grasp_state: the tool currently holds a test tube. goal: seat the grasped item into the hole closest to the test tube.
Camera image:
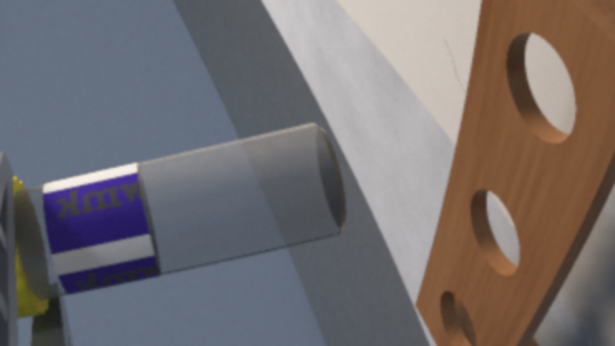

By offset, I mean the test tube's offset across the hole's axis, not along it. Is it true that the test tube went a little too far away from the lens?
Yes

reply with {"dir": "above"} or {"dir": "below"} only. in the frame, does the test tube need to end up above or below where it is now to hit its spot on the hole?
{"dir": "above"}

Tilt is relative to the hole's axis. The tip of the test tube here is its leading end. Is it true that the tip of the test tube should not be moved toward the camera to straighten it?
Yes

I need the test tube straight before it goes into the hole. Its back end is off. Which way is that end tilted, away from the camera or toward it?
Away from the camera.

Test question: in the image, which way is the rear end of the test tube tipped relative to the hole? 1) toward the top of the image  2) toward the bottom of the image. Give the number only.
1
